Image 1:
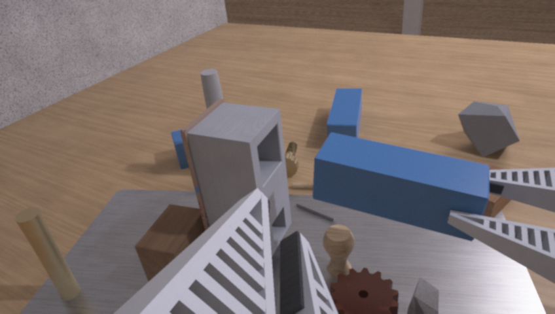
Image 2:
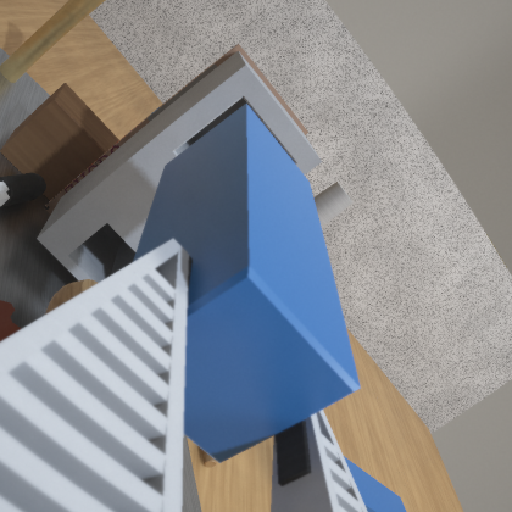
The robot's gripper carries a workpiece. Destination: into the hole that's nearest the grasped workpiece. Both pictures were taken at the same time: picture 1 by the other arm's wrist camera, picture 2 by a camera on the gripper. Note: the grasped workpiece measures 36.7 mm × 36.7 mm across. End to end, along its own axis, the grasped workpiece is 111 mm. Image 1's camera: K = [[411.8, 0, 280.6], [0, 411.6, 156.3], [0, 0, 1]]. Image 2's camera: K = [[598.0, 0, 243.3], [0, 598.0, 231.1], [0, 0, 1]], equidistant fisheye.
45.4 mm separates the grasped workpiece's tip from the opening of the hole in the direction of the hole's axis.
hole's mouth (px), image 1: [270, 154]
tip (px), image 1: [321, 164]
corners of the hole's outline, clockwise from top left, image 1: [277, 123], [281, 161], [263, 186], [257, 146]
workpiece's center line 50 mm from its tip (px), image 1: [388, 180]
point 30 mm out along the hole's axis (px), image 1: [305, 160]
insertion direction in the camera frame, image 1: [-0.91, -0.15, 0.38]
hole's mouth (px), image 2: [235, 157]
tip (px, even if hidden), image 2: [237, 172]
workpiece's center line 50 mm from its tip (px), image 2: [235, 237]
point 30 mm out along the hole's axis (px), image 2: [239, 179]
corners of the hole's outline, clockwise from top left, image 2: [174, 151], [242, 97], [295, 162], [228, 213]
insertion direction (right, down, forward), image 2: [-0.07, -0.40, 0.91]
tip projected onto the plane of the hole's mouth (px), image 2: [231, 139]
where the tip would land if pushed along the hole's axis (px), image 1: [266, 155]

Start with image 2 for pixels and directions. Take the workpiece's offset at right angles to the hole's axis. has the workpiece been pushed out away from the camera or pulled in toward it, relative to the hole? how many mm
pulled in toward the camera, 8.0 mm

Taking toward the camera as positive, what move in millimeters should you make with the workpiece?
-8.0 mm

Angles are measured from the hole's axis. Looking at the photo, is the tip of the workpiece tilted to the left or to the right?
To the right.

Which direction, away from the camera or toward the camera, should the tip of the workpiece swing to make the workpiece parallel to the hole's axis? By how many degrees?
away, 3°
